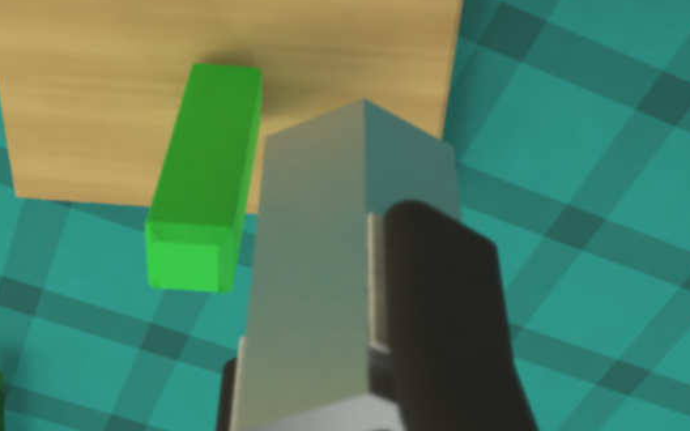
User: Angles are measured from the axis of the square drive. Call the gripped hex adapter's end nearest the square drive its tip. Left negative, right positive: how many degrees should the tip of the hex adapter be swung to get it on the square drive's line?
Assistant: 2°
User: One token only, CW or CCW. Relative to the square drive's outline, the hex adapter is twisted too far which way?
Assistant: CCW
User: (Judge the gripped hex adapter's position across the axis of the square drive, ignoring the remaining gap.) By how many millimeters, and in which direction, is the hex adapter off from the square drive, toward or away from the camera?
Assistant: 20.4 mm toward the camera
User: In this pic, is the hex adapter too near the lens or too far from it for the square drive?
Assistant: Too near
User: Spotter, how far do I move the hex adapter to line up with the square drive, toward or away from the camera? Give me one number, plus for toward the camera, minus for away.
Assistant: -20.4 mm
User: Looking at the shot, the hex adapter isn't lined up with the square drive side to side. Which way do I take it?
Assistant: Left
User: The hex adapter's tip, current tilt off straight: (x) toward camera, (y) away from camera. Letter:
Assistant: x
